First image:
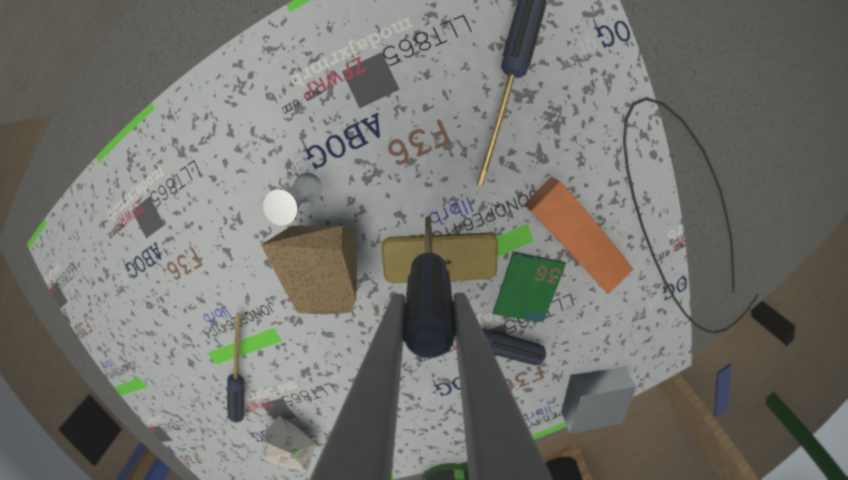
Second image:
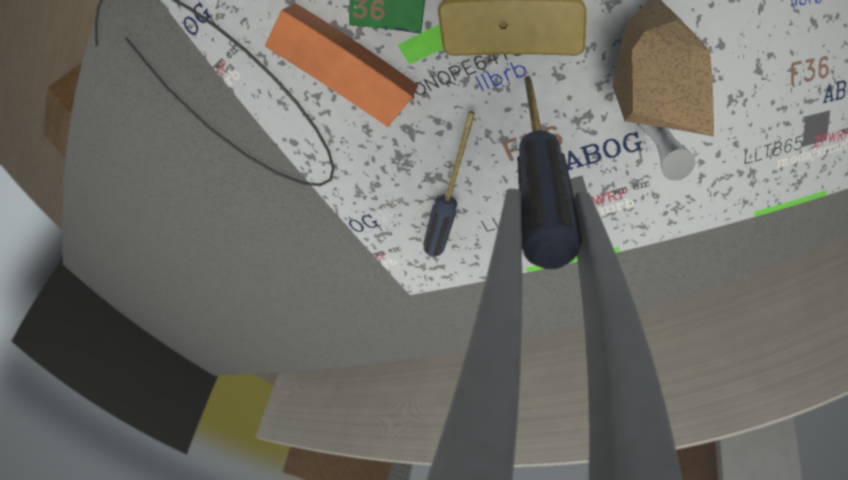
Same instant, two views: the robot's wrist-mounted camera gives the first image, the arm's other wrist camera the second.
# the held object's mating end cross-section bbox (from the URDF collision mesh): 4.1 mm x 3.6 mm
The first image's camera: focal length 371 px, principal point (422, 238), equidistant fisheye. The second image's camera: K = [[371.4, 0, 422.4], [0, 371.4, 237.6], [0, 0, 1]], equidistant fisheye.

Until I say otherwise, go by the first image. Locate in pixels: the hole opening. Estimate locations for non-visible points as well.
(448, 261)

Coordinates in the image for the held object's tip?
(428, 218)

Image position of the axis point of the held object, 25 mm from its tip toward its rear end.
(428, 231)

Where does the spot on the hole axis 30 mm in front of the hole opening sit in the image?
(451, 281)

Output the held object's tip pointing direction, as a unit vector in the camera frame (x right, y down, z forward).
[0.01, -0.35, 0.94]

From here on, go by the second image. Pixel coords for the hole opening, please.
(503, 25)

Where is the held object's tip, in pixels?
(527, 78)

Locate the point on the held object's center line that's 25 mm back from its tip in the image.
(531, 96)

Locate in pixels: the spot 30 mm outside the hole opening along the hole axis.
(504, 40)

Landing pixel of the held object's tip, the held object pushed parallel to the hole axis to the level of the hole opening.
(527, 78)

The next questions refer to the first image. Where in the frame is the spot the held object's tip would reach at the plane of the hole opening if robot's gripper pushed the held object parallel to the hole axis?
(428, 218)

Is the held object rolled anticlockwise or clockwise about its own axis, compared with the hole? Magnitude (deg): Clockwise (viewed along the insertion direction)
Hard to tell from this view: somewhere between 19° clockwise and 14° anticlockwise. I'd look again from closer, or from another side.

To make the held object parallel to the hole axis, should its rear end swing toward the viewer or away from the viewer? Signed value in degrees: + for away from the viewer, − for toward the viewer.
-1

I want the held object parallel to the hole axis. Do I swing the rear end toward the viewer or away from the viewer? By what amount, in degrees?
toward, 1°

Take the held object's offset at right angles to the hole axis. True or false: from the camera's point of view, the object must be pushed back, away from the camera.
True

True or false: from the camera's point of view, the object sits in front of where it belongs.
True

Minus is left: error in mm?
-9.9 mm

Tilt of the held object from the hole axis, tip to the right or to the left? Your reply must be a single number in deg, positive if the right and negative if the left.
1

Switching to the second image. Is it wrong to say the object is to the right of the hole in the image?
No
